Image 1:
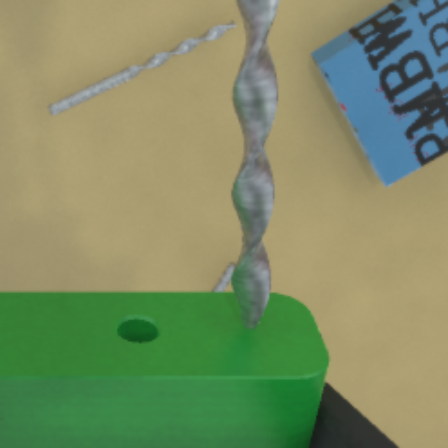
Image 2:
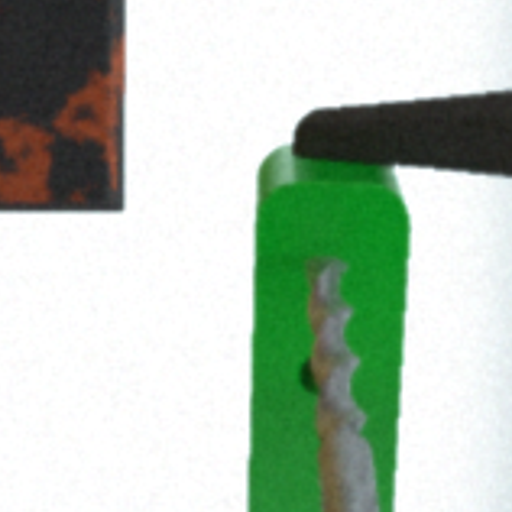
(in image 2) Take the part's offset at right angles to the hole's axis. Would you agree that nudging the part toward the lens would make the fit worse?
Yes
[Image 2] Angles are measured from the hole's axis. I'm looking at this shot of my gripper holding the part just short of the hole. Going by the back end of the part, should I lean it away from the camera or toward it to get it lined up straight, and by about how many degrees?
Toward the camera, 7°
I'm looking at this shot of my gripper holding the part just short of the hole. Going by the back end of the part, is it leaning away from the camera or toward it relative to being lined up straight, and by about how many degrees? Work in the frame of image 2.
Away from the camera, 7°
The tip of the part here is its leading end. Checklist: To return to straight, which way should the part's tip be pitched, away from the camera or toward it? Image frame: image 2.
The tip should be pitched 7° away from the camera.
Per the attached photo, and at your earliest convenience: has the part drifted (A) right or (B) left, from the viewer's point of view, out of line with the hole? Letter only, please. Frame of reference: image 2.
A
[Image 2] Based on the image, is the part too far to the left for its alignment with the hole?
No
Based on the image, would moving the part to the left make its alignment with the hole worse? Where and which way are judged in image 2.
No
